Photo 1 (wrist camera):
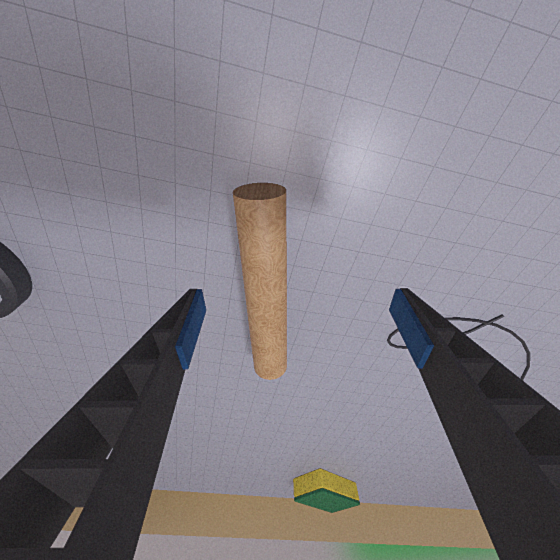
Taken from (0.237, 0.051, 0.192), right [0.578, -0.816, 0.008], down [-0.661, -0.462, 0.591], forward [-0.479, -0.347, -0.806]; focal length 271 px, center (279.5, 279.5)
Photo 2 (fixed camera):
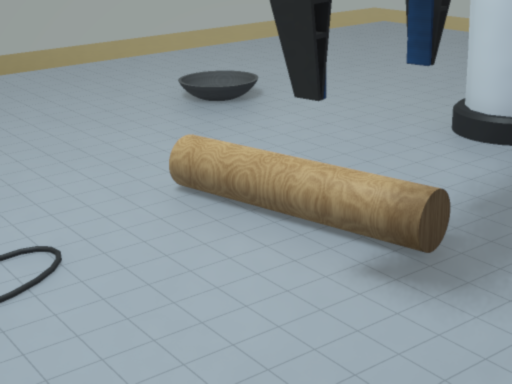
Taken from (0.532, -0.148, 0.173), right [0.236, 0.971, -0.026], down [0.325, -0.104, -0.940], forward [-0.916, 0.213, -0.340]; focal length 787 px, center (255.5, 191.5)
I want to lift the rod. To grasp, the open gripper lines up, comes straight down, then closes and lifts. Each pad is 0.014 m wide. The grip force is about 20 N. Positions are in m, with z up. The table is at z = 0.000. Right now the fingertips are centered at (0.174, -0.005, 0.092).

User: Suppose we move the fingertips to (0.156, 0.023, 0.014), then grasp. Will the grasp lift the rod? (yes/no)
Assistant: yes

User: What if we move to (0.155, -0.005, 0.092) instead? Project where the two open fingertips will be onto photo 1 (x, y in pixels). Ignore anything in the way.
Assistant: (188, 322) and (363, 321)

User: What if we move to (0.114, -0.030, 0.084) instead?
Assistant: (201, 366) and (341, 366)

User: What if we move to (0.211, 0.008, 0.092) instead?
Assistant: (215, 227) and (440, 227)

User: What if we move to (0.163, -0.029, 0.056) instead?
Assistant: (243, 289) and (383, 288)
